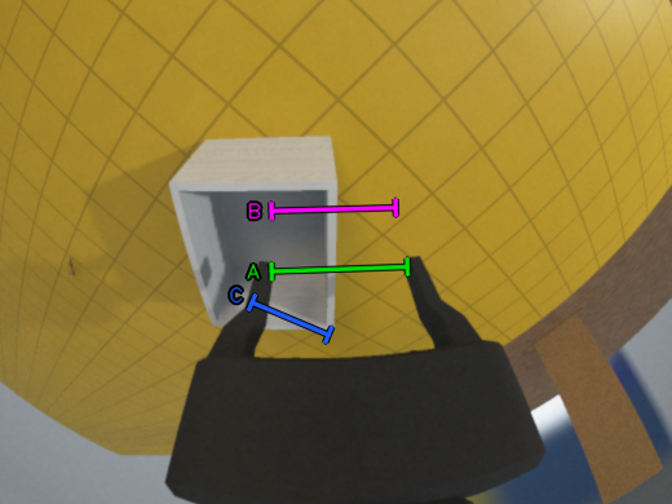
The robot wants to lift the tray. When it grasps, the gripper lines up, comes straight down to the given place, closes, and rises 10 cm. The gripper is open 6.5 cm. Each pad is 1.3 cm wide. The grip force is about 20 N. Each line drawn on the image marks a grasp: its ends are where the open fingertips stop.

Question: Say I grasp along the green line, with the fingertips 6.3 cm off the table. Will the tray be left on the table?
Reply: Yes.
